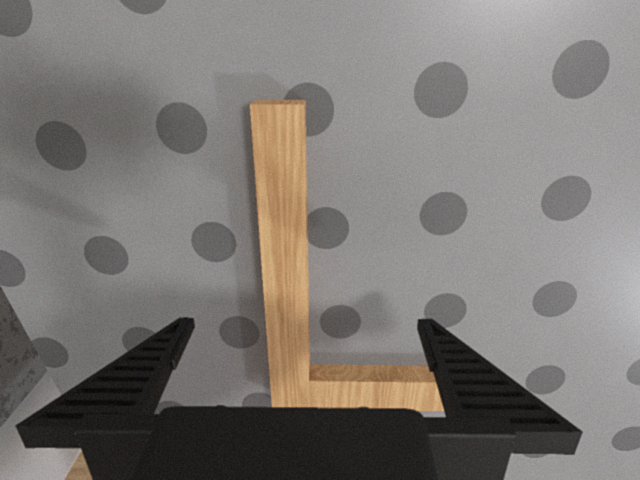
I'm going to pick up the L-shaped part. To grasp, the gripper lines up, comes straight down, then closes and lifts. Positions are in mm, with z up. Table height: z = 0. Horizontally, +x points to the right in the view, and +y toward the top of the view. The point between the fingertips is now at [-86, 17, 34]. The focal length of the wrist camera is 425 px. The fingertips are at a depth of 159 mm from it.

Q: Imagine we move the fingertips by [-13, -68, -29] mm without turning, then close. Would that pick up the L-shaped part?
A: No.
